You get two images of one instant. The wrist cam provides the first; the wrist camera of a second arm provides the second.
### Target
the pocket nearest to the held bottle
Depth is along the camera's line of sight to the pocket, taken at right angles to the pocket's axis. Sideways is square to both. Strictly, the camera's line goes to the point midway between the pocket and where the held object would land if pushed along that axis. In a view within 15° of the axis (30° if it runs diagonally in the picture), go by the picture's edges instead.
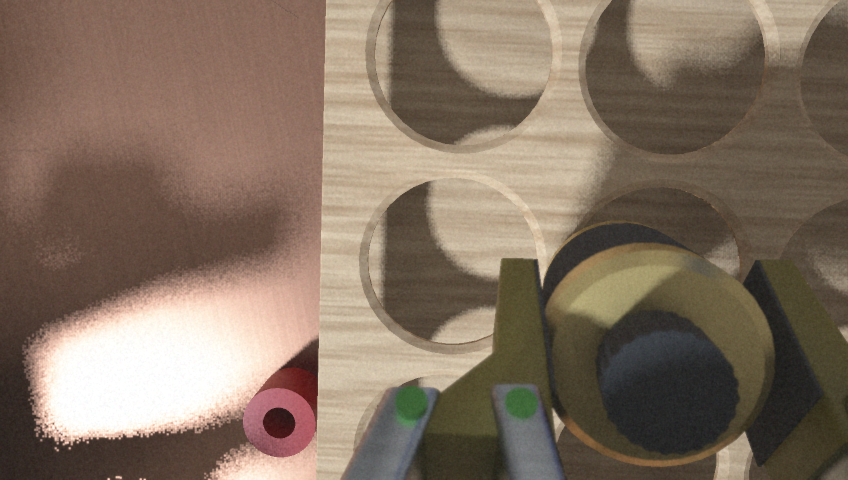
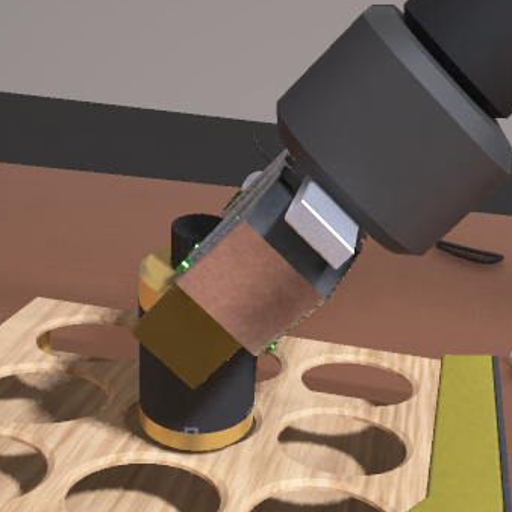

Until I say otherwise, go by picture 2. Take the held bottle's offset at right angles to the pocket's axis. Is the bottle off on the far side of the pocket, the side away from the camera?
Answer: No
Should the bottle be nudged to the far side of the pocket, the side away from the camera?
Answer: Yes
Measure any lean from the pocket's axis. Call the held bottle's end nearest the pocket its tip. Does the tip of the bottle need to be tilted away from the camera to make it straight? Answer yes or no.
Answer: no
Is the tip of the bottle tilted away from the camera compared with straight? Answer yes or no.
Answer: yes
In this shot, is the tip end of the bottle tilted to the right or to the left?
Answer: It's tilted to the right.
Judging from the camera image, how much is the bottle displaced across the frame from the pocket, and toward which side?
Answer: 1.7 mm toward the right
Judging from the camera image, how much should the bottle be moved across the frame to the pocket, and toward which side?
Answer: 1.7 mm toward the left
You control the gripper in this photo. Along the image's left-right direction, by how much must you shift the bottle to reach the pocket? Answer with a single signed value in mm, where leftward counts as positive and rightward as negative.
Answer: +1.7 mm
